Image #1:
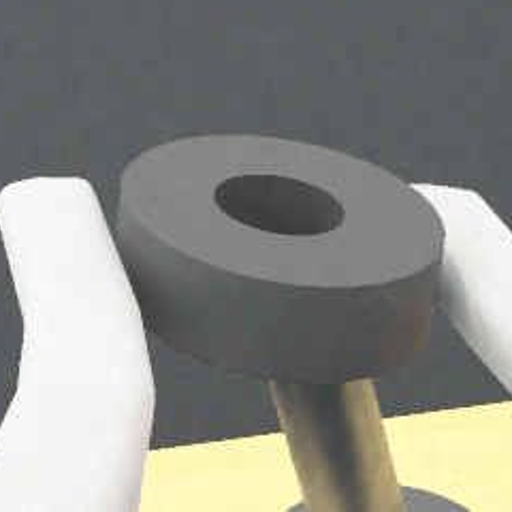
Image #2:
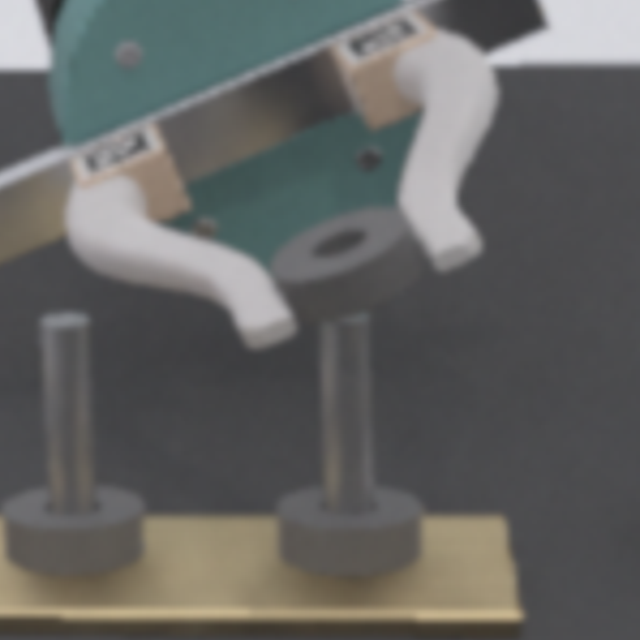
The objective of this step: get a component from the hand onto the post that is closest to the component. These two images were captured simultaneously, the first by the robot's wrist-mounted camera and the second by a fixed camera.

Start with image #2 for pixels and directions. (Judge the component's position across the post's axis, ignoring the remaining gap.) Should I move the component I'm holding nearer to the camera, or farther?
I should move it nearer.

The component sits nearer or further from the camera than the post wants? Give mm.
Further, 2.0 mm.

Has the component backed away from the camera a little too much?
Yes

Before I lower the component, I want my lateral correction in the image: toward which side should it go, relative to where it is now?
The left.

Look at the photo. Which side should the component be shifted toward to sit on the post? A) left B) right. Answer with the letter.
A

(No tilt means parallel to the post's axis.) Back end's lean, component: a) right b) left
b

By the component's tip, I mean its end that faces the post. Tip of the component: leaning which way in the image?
Right

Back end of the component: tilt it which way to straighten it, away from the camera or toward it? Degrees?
Away from the camera, 10°
